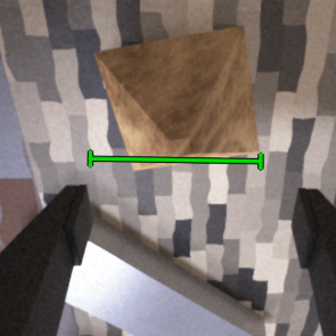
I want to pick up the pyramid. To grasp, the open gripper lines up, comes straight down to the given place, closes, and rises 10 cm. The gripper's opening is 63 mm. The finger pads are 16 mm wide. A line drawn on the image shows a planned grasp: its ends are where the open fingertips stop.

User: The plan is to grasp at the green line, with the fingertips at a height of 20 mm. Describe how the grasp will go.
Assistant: It slips out of the fingers as they lift.
